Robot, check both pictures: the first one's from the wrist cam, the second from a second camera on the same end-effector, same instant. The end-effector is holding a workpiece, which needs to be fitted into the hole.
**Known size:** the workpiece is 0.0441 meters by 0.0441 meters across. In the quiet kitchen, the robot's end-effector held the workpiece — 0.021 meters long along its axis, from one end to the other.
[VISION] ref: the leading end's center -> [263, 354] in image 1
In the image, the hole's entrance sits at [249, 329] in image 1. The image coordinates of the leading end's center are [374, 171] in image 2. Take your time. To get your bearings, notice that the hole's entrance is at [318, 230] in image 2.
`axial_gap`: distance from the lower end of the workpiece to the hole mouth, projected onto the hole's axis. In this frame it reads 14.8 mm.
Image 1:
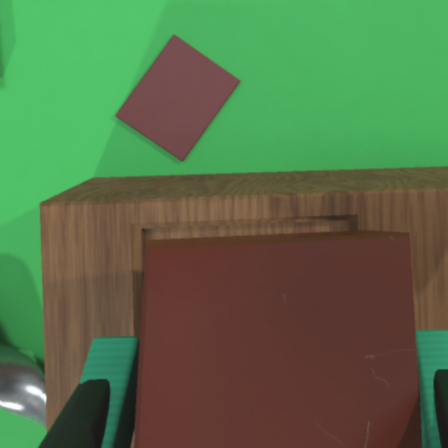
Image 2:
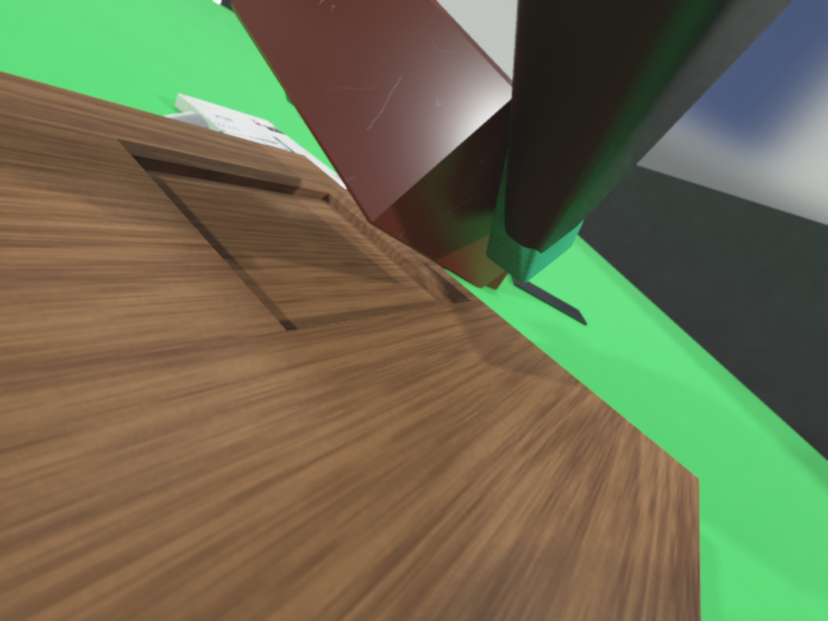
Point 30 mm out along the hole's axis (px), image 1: [234, 425]
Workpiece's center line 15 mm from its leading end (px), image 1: [283, 378]
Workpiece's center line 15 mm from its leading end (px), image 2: [440, 109]
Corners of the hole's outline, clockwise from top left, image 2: [131, 145], [331, 187], [462, 296], [290, 321]
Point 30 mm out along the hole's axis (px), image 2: [390, 69]
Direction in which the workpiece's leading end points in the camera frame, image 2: [-0.76, 0.59, 0.27]
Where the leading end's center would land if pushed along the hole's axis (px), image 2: [340, 242]
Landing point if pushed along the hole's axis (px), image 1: [266, 317]
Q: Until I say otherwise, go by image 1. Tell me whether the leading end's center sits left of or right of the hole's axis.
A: Right
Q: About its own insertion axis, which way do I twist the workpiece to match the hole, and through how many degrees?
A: Counterclockwise, through 3 degrees.
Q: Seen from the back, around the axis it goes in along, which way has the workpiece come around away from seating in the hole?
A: Clockwise
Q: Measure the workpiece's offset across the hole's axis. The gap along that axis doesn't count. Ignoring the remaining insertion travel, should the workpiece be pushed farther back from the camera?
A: Yes.
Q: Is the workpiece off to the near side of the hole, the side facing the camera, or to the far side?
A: near
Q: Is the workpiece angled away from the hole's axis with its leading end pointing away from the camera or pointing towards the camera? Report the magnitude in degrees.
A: 17° away
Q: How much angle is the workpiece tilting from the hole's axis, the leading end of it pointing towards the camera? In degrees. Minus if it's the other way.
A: -17
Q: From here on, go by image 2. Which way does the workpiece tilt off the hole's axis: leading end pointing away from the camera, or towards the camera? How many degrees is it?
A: 1° towards
